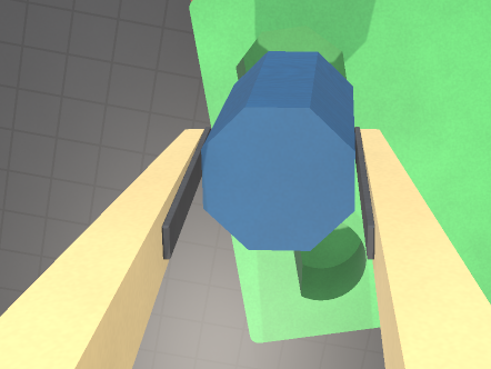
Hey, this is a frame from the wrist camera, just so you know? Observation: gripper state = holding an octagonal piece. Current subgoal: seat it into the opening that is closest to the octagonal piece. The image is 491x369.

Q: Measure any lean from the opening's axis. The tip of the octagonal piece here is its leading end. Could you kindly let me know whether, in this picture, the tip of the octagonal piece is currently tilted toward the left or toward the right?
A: The tip is tilted toward the right.
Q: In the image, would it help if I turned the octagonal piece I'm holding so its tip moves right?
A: No
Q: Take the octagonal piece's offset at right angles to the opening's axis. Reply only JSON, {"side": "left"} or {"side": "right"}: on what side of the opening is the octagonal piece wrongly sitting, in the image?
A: {"side": "right"}
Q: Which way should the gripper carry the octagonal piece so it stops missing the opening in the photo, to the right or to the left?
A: It should carry it to the left.
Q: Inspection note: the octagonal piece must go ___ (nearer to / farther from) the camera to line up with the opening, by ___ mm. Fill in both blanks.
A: Nearer to, 0.9 mm
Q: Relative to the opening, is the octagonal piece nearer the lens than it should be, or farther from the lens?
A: Farther
